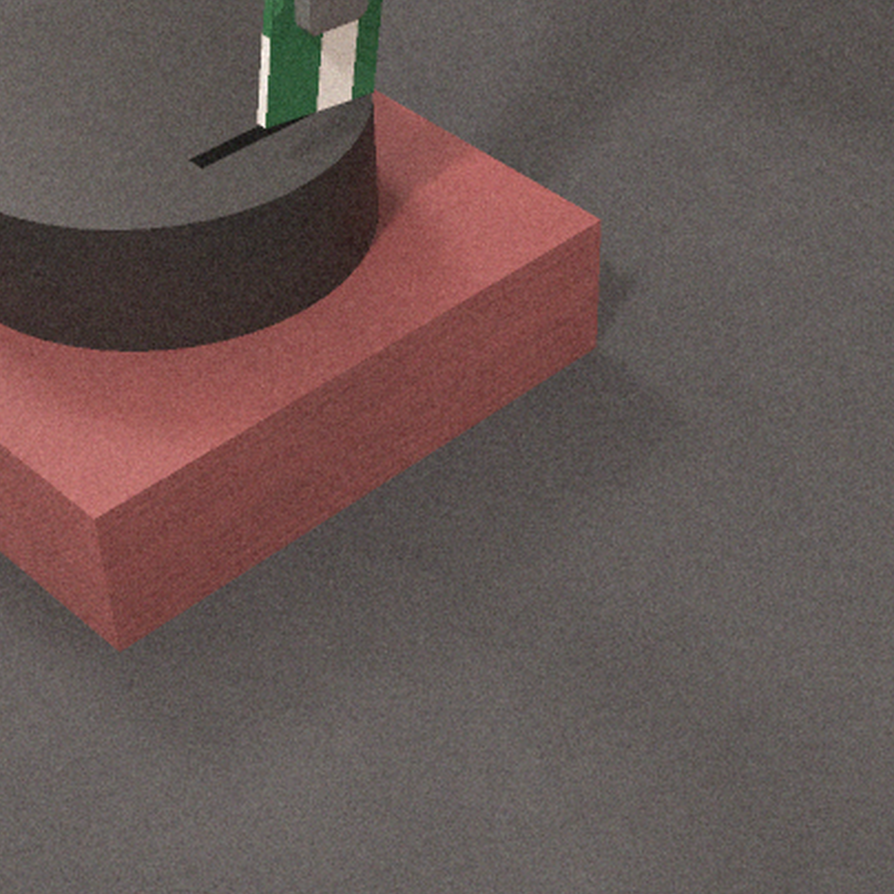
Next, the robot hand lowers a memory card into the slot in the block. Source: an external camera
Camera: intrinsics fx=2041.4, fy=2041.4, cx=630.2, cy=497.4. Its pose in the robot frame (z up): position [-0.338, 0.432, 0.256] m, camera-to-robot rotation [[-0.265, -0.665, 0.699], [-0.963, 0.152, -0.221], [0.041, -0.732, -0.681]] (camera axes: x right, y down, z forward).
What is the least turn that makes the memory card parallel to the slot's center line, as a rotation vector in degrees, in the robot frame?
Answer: [-8, -2, 0]
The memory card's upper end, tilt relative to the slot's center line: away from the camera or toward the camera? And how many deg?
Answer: away, 3°
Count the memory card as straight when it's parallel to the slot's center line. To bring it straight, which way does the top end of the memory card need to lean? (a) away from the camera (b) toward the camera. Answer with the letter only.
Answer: b
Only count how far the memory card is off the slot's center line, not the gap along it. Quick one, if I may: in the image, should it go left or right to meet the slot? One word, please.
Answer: left
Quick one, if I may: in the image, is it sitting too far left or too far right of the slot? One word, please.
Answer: right
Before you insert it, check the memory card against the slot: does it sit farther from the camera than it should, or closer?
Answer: Closer
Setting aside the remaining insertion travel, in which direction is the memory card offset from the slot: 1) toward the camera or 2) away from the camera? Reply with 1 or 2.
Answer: 1
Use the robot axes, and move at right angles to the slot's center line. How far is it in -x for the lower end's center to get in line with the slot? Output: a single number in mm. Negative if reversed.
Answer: -9.1
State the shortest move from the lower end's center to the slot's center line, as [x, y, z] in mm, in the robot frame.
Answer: [9.1, 10.3, 0.0]
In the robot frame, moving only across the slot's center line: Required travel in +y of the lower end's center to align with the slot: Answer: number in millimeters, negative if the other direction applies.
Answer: +10.3
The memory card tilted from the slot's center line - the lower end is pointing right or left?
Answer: left
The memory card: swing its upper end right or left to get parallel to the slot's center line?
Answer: left
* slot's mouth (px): (253, 135)
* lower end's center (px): (316, 108)
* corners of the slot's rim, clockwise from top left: (188, 159), (302, 104), (316, 112), (201, 168)
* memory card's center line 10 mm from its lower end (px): (320, 54)
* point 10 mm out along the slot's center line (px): (248, 86)
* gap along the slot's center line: 9.9 mm
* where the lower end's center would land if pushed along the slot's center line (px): (320, 157)
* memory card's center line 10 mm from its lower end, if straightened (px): (312, 56)
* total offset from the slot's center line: 13.8 mm
